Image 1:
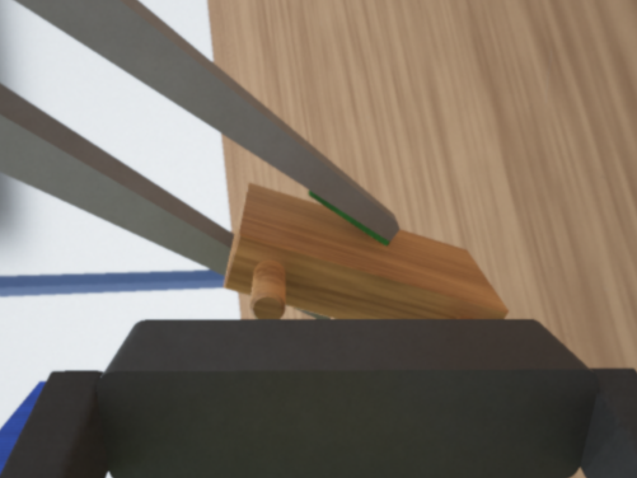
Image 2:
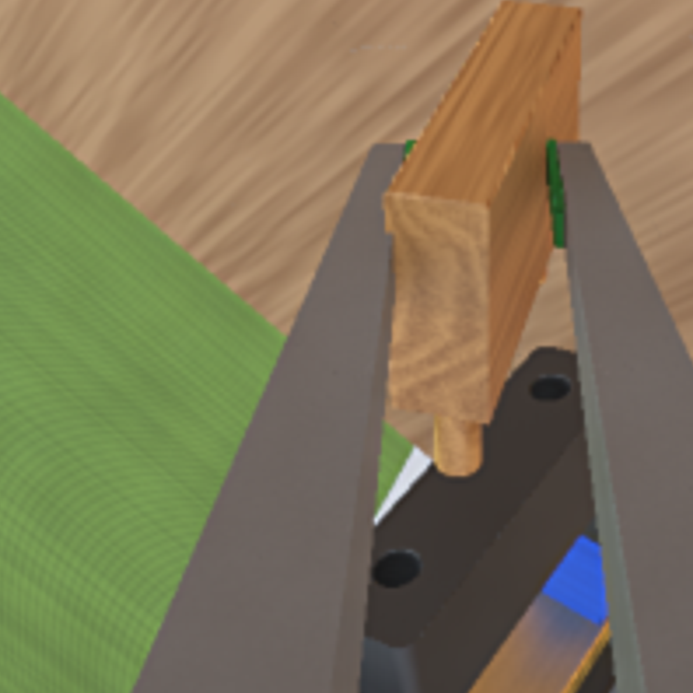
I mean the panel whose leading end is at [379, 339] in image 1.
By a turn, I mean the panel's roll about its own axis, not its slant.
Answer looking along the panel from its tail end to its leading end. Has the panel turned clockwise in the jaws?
Yes

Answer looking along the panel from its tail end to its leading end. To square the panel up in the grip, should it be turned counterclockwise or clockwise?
Counterclockwise
